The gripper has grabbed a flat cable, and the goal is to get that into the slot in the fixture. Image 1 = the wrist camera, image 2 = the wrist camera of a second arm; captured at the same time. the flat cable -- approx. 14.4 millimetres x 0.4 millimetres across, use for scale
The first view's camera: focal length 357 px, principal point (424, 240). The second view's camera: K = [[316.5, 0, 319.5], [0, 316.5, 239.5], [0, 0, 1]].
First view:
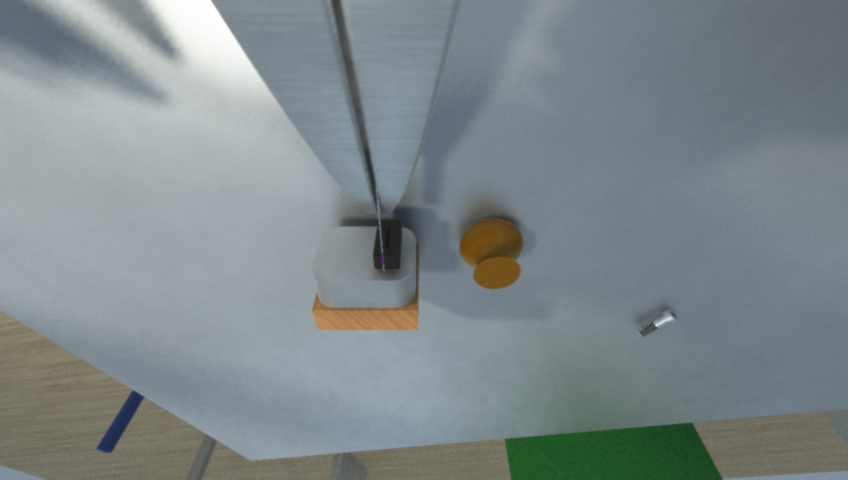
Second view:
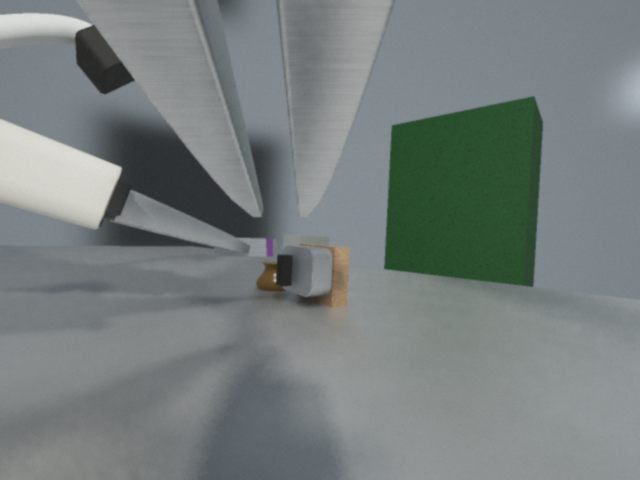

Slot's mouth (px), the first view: (388, 237)
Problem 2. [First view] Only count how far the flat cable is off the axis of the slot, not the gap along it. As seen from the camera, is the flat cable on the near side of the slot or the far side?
near
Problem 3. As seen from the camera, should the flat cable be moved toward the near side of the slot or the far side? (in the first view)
far
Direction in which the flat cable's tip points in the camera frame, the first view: [-0.01, 0.75, 0.66]
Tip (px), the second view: (277, 247)
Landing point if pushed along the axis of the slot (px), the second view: (281, 247)
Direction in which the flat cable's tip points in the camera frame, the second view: [0.81, 0.03, 0.59]
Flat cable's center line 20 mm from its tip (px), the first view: (379, 222)
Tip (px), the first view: (383, 259)
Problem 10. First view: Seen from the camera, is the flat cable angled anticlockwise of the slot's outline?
Yes
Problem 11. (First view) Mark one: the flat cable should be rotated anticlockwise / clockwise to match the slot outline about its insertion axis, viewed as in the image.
clockwise
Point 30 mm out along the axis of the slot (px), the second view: (246, 271)
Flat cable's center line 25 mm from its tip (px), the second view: (248, 247)
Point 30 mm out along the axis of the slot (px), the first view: (383, 183)
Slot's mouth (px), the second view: (279, 270)
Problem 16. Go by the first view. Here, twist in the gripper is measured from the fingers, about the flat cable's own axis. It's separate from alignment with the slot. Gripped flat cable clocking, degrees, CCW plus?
+7.6°
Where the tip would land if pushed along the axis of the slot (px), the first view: (383, 265)
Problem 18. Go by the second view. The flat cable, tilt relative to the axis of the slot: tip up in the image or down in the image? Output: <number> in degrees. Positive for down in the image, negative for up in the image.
-0.1
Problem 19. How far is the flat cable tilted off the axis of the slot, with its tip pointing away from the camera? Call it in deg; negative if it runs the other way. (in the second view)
-0.7
